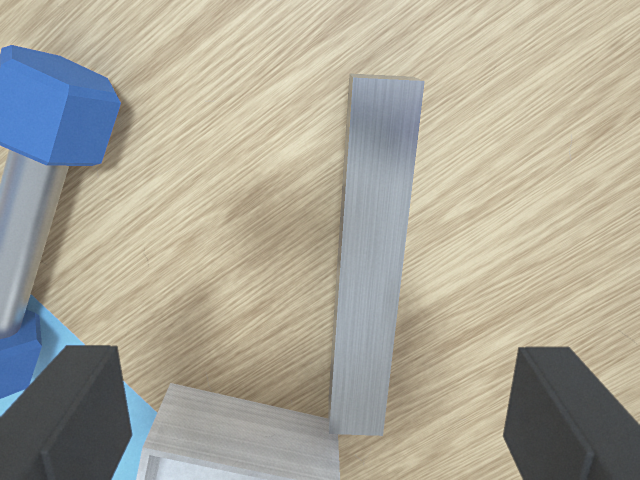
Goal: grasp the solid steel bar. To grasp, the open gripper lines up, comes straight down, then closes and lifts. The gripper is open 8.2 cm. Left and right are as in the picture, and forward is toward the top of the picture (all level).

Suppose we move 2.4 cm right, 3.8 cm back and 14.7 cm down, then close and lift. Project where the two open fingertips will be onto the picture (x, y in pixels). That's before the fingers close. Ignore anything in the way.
[285, 266] and [446, 267]

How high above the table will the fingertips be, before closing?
0.8 cm

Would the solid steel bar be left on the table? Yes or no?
No

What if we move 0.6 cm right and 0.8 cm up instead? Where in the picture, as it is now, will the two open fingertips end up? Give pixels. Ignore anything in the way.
[141, 419] and [555, 420]

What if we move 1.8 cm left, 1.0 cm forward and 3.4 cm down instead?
[99, 279] and [405, 280]
